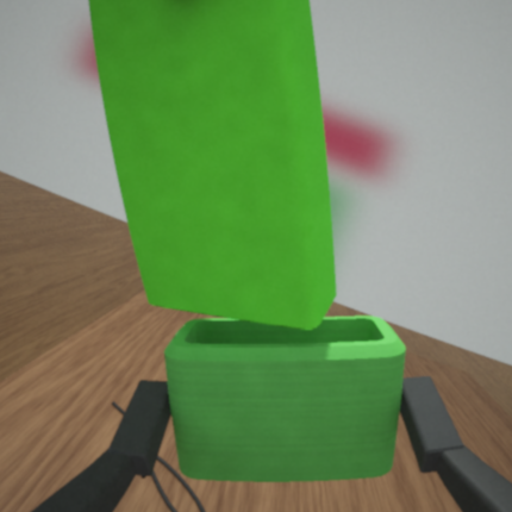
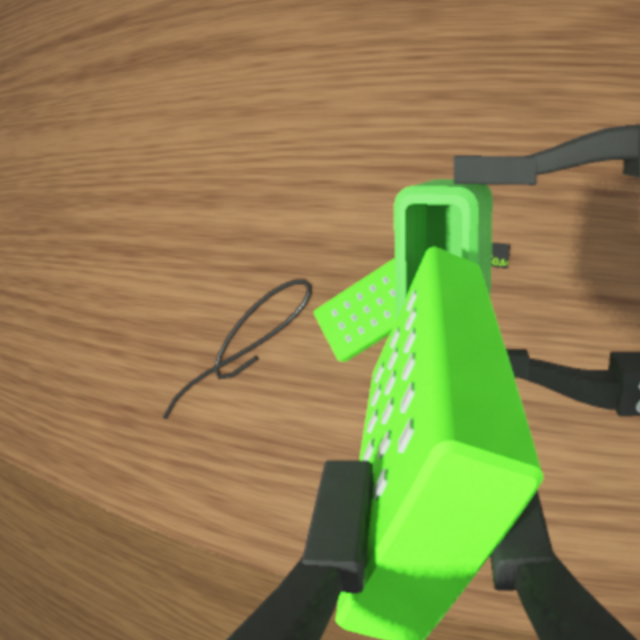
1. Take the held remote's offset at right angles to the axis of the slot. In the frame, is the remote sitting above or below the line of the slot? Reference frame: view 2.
Below
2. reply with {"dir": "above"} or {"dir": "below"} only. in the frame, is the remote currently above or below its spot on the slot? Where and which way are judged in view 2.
{"dir": "below"}
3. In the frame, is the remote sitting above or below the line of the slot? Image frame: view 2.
Below
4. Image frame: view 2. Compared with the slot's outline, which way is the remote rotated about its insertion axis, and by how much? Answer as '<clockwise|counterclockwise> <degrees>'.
clockwise 24
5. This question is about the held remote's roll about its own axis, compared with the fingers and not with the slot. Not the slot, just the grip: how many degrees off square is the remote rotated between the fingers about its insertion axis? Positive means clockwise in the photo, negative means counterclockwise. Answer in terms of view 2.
24°
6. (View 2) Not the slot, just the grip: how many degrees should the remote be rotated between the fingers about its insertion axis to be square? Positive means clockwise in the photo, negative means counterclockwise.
-24°
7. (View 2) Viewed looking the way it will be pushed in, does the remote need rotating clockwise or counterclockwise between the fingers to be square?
counterclockwise
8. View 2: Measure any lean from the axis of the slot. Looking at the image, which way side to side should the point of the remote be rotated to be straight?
Right
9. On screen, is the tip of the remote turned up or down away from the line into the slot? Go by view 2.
up
